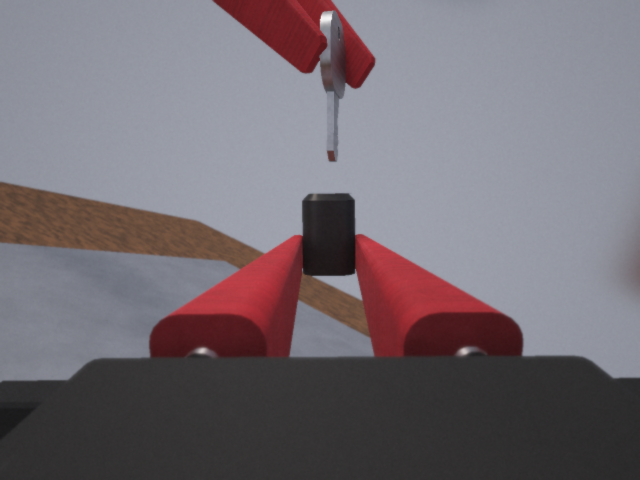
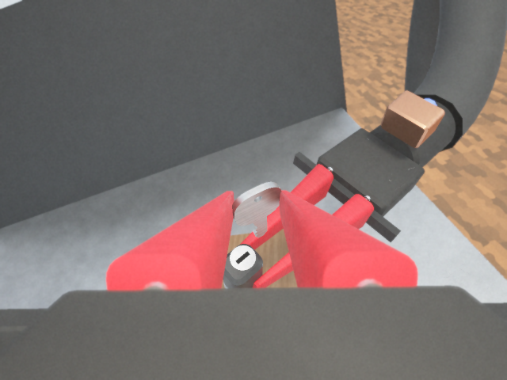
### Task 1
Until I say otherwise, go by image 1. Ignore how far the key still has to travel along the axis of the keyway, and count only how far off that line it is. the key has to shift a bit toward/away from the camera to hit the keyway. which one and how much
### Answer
away, 13.0 mm

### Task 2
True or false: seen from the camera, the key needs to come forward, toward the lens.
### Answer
False

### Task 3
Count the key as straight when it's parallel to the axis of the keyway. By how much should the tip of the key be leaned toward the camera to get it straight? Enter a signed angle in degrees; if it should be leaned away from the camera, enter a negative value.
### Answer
-2°
